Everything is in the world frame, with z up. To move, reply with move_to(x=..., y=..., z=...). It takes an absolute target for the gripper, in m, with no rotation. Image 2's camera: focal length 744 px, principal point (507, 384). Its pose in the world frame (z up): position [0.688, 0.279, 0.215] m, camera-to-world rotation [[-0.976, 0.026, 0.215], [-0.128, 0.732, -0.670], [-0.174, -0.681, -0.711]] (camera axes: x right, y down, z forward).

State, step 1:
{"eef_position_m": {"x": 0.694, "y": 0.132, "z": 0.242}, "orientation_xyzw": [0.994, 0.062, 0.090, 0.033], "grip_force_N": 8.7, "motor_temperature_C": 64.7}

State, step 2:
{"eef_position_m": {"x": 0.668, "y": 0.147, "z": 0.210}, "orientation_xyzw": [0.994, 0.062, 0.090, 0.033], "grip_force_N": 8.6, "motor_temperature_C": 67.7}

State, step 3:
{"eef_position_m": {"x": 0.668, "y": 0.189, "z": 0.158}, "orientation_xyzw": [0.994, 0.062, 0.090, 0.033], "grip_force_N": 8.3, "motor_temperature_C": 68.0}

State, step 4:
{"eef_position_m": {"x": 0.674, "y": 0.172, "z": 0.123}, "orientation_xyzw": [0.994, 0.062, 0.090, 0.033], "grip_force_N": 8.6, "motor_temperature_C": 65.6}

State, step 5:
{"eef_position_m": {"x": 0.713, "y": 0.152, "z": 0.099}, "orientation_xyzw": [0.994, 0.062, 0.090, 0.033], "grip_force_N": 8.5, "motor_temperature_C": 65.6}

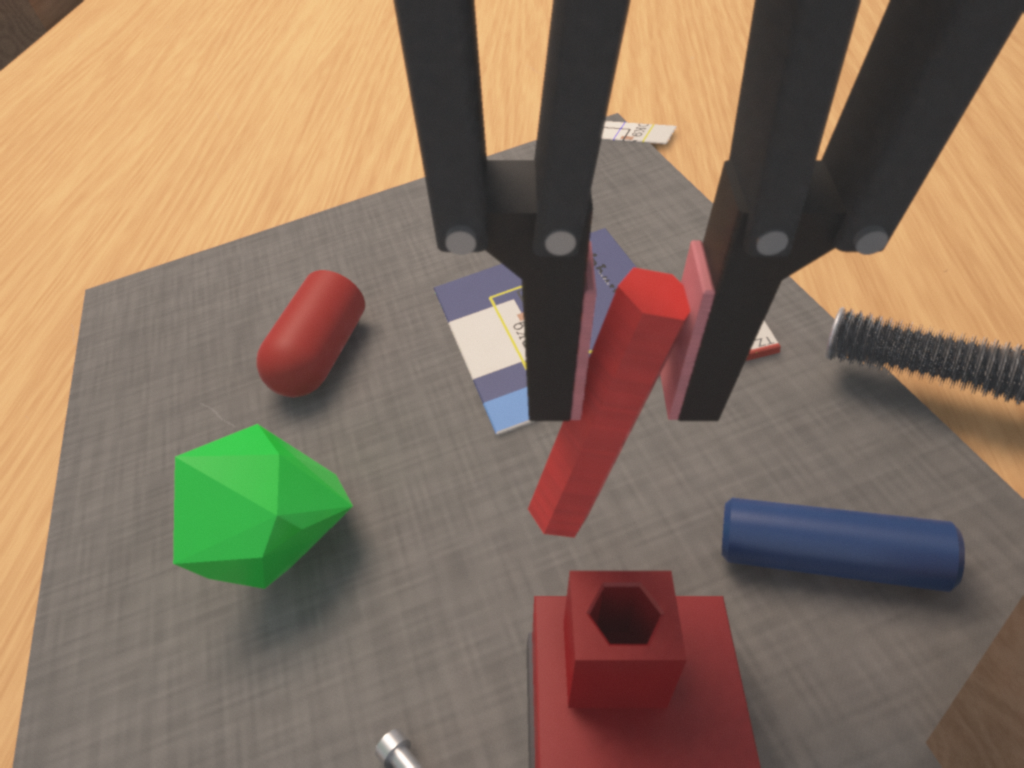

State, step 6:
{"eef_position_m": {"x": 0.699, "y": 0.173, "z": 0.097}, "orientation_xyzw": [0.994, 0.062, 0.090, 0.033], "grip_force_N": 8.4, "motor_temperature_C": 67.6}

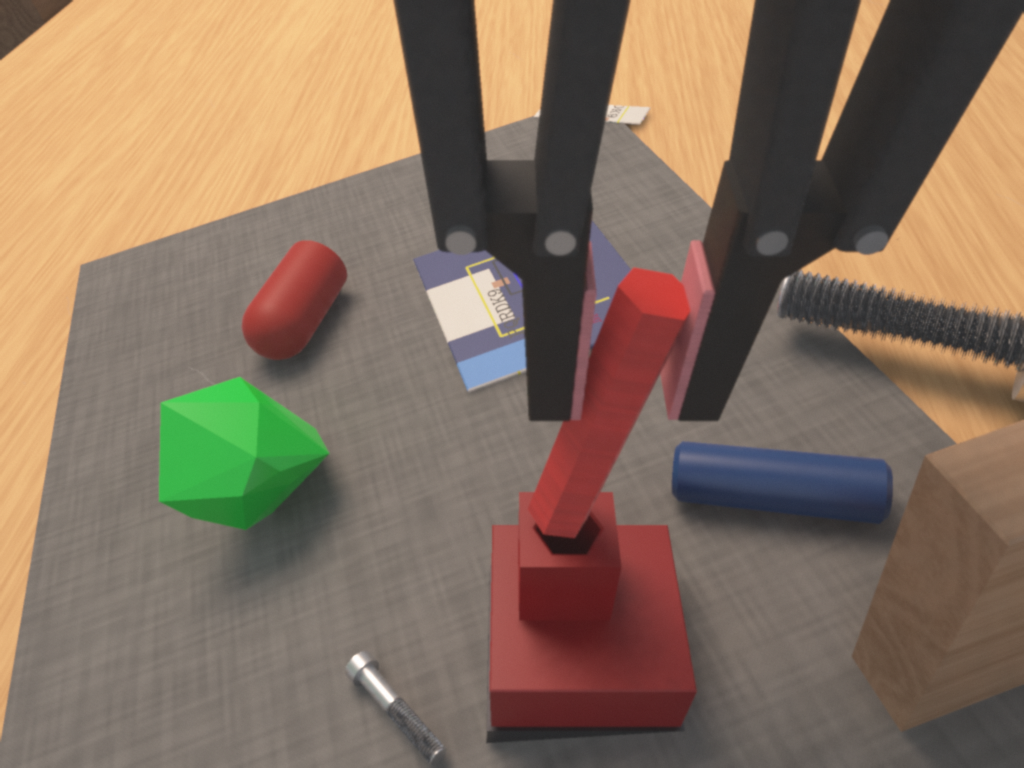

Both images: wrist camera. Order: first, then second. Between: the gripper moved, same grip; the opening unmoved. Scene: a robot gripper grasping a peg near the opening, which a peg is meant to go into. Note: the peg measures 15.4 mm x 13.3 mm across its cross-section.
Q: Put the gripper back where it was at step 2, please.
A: move_to(x=0.668, y=0.147, z=0.210)
